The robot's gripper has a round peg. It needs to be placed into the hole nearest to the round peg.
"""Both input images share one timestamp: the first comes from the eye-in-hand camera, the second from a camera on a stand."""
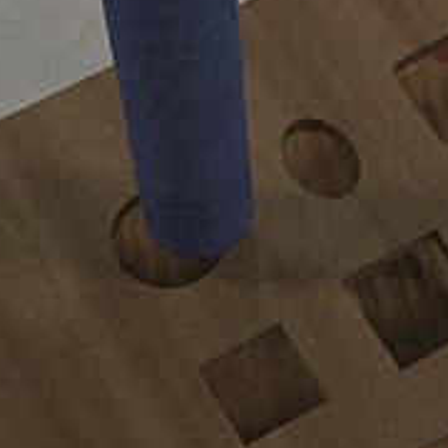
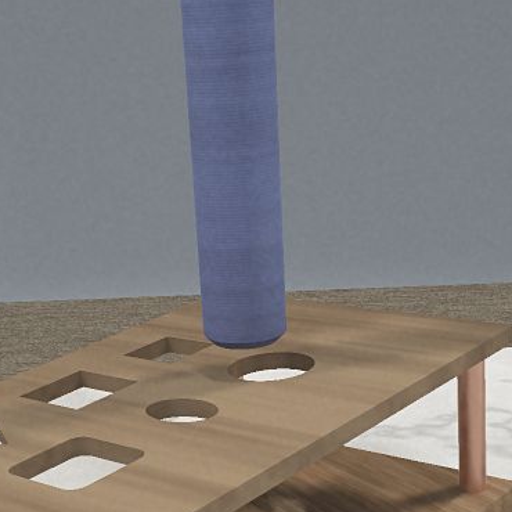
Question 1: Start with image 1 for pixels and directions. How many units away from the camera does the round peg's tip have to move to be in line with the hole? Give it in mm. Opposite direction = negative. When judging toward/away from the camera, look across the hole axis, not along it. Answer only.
0

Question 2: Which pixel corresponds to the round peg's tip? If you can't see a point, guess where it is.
(199, 216)

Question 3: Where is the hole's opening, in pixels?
(168, 236)

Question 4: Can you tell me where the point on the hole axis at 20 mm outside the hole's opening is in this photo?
(161, 159)

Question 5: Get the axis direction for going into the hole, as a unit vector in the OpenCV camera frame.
[0.00, 0.48, 0.88]

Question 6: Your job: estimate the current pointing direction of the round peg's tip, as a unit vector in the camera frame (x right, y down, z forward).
[0.04, 0.50, 0.87]

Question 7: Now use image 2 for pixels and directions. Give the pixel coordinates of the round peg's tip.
(245, 339)

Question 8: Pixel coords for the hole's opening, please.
(271, 366)

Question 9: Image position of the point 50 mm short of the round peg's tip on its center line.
(228, 25)

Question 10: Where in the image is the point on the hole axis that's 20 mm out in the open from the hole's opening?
(260, 251)

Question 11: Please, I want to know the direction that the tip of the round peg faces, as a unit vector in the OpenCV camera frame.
[0.07, 0.91, 0.41]

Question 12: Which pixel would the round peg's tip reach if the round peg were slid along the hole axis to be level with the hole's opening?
(248, 370)

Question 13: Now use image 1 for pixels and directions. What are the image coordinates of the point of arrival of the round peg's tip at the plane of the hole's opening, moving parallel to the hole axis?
(200, 236)

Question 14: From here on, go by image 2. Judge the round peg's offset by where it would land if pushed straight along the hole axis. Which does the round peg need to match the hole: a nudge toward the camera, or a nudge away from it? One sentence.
It needs a nudge away from the camera.

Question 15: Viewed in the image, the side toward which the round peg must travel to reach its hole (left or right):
Right
